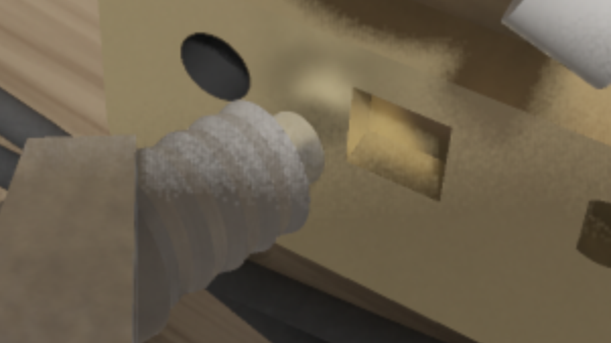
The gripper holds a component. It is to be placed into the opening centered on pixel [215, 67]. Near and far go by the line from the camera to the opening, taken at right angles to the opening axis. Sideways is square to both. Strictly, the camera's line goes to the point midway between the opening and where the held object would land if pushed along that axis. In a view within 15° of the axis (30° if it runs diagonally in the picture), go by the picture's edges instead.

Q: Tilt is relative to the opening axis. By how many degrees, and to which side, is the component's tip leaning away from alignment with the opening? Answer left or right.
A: 19 degrees, right
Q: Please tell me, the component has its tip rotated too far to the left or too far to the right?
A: Too far to the right.
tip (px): [299, 145]
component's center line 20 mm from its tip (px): [160, 223]
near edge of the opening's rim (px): [231, 45]
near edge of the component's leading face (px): [313, 129]
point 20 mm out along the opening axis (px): [114, 176]
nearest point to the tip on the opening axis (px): [205, 77]
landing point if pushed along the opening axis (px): [308, 133]
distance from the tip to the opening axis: 13.6 mm
